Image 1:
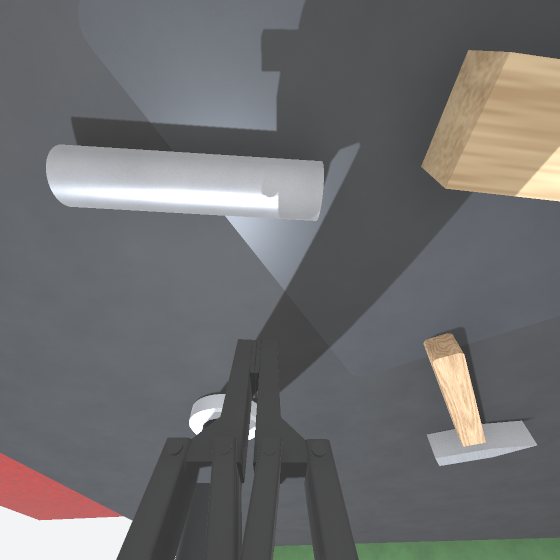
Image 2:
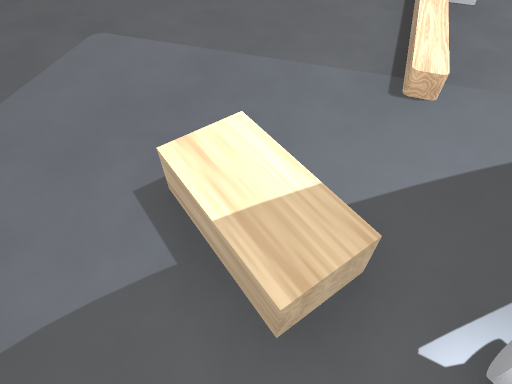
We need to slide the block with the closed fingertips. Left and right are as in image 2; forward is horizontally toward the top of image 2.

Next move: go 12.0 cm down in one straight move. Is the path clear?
No
